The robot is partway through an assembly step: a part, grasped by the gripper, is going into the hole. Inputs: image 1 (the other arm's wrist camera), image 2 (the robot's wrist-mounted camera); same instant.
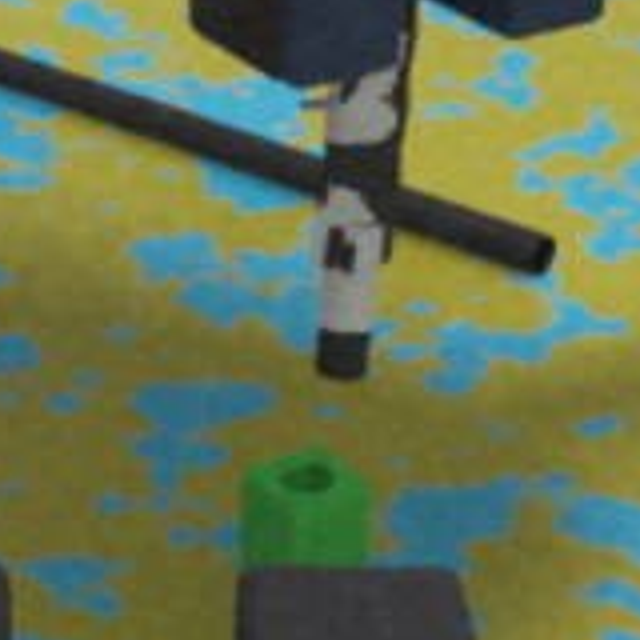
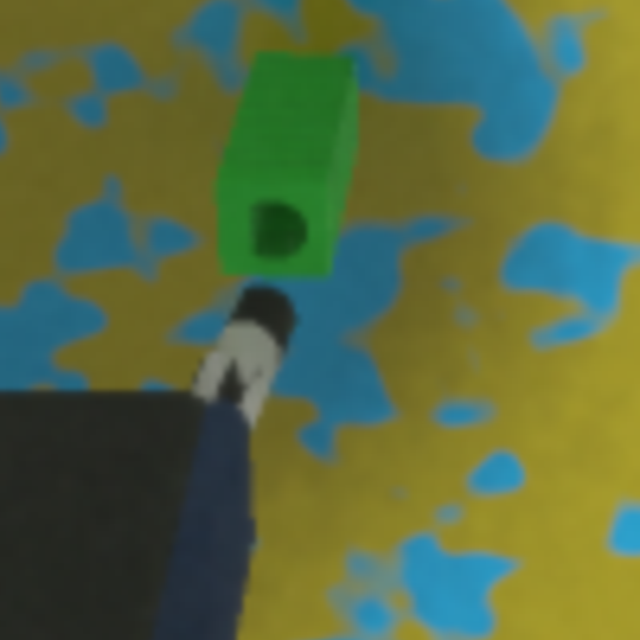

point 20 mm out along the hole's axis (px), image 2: x=201, y=503
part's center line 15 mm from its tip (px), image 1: x=362, y=164
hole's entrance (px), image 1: x=306, y=477
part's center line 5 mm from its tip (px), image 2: x=238, y=370

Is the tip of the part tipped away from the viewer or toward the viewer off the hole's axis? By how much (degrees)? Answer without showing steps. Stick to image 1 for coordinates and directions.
toward, 9 deg

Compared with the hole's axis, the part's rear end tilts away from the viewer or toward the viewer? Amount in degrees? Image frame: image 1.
away, 9 deg
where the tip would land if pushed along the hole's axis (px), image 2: x=291, y=207

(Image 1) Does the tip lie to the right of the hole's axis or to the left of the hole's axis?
right

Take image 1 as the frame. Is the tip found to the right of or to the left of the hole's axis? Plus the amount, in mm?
right, 2 mm
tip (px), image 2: x=264, y=314
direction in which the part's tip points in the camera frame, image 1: [-0.06, 0.91, 0.40]
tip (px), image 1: x=340, y=372
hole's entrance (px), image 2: x=272, y=230
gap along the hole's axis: 9 mm
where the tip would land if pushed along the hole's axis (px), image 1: x=335, y=478

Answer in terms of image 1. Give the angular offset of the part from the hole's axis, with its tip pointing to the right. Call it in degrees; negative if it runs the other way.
-3

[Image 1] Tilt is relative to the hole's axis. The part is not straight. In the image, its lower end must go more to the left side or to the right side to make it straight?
right
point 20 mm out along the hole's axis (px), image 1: x=316, y=226
